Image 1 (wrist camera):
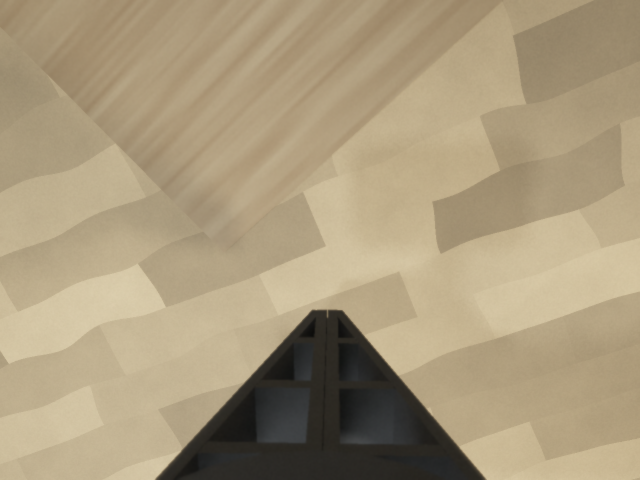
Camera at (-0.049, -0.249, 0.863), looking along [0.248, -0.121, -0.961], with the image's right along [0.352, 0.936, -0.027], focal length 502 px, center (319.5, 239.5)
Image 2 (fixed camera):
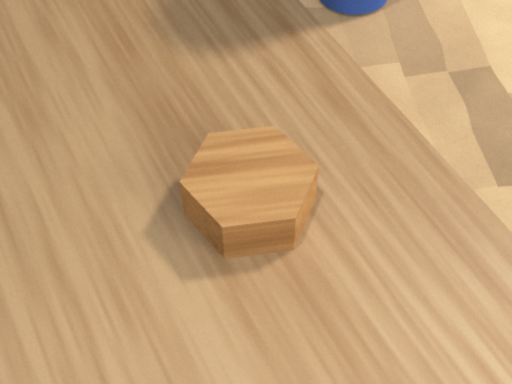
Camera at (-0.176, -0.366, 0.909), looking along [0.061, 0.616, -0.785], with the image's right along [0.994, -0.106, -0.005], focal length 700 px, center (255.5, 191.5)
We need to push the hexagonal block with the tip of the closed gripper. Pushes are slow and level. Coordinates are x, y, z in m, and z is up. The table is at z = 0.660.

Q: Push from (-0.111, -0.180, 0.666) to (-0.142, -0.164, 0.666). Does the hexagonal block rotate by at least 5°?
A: Yes
